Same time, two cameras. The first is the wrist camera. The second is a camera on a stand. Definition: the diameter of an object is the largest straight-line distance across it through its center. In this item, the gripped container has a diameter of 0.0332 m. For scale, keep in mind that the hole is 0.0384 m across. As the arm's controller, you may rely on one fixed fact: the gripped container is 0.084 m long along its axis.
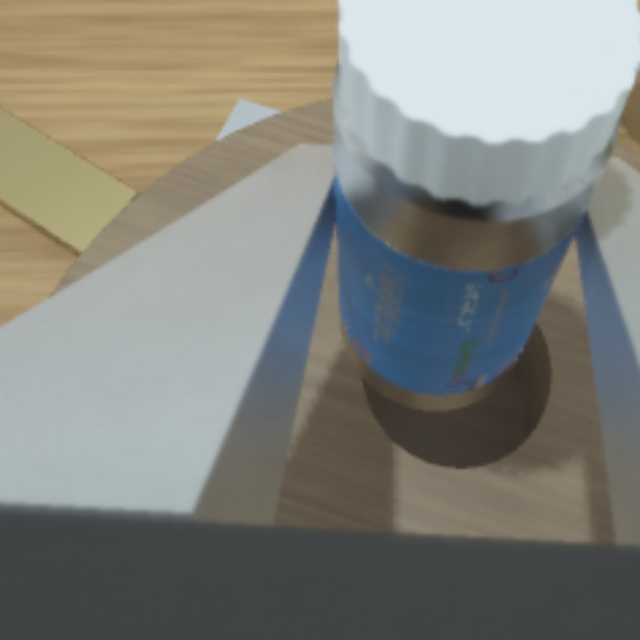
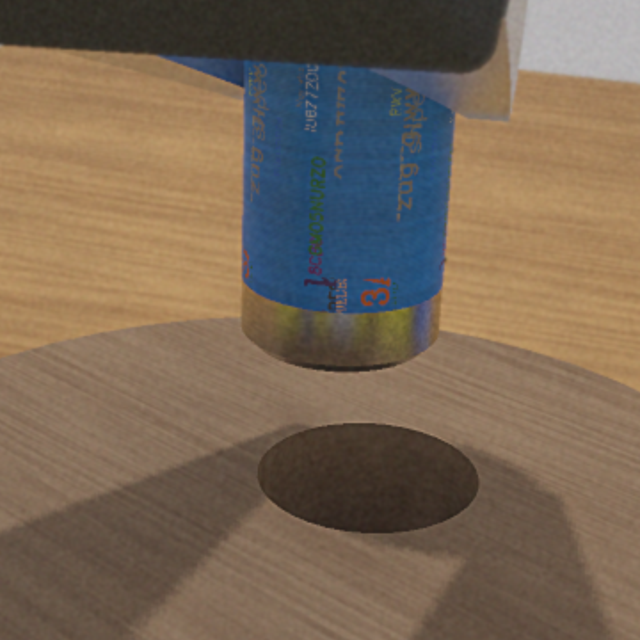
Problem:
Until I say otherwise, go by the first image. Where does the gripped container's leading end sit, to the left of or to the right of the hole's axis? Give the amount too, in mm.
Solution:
left, 6.6 mm
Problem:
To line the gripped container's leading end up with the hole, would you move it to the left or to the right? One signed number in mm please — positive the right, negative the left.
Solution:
6.6
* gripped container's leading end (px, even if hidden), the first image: (432, 316)
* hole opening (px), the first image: (457, 364)
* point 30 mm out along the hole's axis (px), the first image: (473, 307)
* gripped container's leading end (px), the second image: (340, 335)
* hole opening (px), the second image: (368, 473)
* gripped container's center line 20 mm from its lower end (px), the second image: (345, 222)
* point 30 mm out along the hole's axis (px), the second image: (377, 313)
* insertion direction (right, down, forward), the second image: [-0.05, 0.94, 0.35]
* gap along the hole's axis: 24.4 mm
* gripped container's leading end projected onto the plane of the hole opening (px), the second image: (334, 463)
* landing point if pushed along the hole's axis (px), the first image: (423, 361)
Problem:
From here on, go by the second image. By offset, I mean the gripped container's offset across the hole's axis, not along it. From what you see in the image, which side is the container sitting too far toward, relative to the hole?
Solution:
The left
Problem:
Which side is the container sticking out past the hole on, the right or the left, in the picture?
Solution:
left
